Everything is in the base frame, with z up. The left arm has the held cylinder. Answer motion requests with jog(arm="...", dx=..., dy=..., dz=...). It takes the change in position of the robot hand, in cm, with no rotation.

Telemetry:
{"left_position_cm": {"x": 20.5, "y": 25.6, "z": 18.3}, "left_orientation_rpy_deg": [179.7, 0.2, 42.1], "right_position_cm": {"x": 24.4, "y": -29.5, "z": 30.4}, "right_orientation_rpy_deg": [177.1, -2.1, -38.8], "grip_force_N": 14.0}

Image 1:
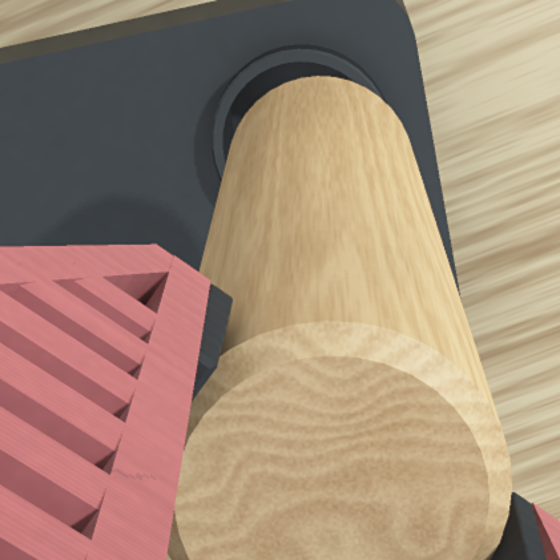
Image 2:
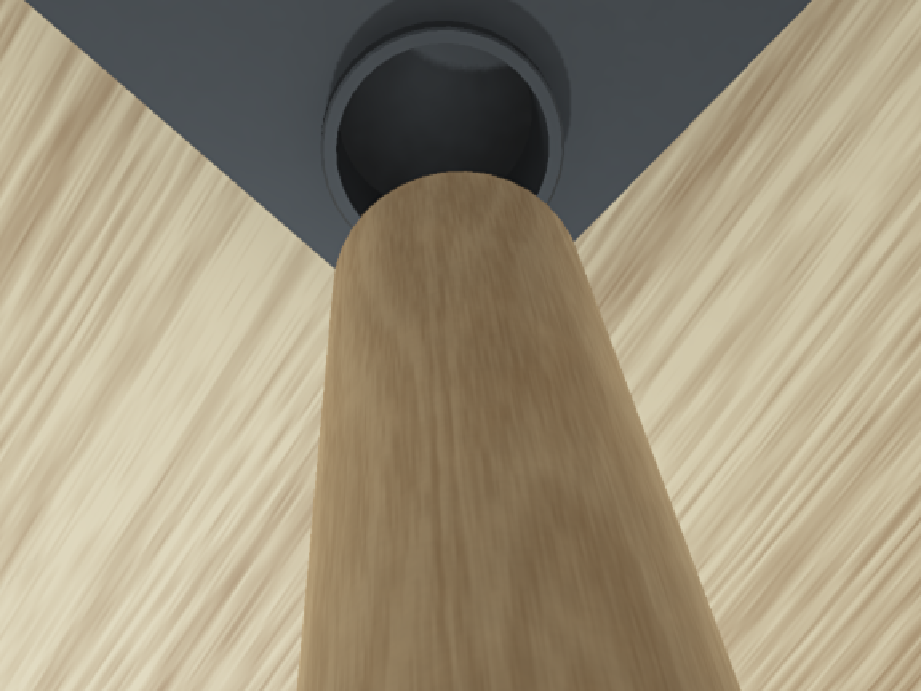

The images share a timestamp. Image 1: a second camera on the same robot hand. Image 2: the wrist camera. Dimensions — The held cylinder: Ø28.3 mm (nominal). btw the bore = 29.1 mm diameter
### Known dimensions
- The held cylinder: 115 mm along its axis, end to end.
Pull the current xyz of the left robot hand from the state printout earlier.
{"x": 20.5, "y": 25.6, "z": 18.3}
